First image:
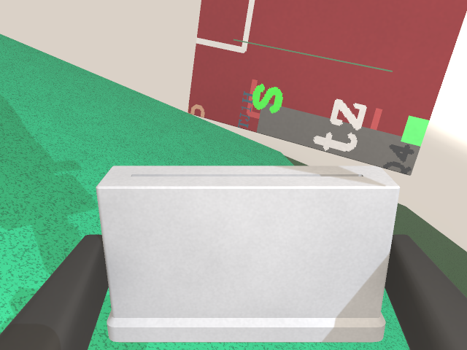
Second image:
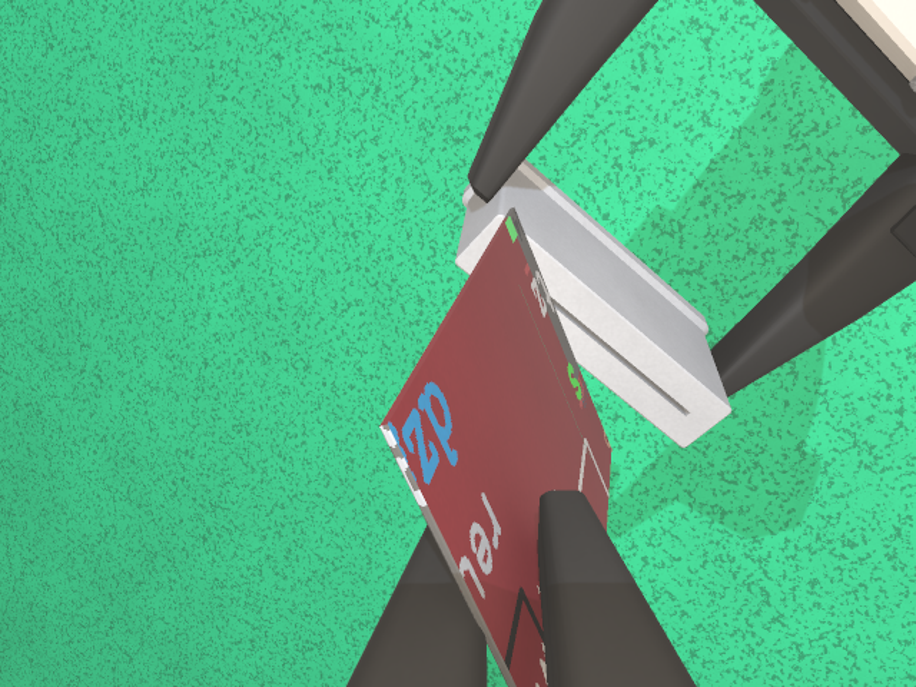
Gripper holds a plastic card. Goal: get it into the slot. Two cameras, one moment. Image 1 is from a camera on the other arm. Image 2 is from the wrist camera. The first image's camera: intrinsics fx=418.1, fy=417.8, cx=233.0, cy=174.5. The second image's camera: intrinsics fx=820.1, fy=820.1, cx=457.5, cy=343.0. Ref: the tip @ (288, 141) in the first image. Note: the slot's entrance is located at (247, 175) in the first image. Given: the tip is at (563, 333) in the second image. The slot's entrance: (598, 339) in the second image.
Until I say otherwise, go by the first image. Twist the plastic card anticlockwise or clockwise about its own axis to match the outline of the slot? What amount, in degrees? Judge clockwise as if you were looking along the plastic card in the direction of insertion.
Anticlockwise, 25°

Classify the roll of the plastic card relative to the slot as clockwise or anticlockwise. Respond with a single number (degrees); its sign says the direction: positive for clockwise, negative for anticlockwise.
25

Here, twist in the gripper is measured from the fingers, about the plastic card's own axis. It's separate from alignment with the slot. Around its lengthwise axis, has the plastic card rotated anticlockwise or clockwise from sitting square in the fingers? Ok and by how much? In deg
Anticlockwise, 23°

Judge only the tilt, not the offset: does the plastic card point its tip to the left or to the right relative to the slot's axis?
Left

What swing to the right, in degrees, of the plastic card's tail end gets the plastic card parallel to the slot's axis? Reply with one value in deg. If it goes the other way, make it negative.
-9

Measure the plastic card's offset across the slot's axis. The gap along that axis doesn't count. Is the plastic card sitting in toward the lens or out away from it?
out

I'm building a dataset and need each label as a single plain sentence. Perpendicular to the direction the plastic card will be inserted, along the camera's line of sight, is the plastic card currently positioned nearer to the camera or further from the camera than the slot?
It is positioned further from the camera.
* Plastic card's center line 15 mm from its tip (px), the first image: (303, 75)
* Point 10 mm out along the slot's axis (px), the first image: (247, 134)
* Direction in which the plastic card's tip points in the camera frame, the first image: [-0.16, 0.92, 0.36]
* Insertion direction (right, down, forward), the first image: [0.00, 0.93, 0.36]
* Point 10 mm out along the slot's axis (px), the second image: (601, 364)
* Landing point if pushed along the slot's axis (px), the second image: (562, 315)
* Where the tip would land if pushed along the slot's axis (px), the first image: (287, 174)

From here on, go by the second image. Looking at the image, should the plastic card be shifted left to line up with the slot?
No

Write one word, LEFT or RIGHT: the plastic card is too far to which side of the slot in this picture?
LEFT
